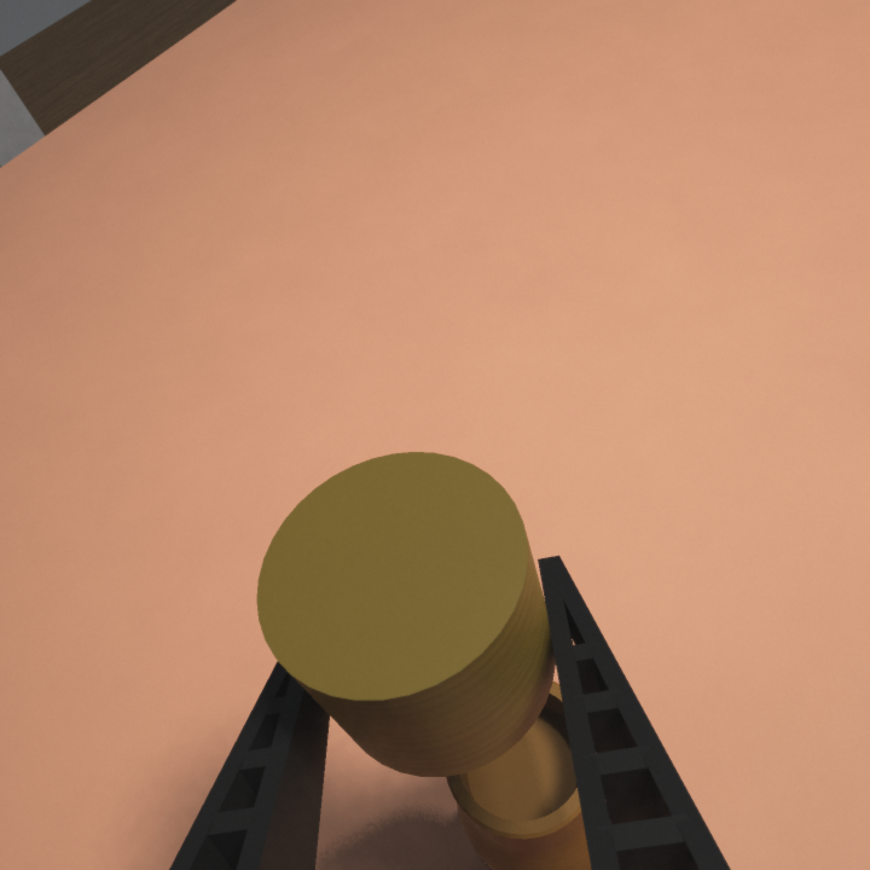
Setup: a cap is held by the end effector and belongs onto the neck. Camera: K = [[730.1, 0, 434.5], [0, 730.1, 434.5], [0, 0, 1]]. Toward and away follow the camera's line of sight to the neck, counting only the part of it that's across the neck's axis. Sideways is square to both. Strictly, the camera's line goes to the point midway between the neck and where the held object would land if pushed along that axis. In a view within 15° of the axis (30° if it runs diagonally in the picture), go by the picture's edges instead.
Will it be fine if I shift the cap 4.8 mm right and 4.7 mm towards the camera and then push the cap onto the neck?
Yes. It's already straight, so go ahead.
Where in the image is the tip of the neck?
(519, 749)
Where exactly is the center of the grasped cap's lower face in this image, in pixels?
(441, 656)
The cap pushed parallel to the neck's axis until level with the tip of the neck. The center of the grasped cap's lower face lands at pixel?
(487, 740)
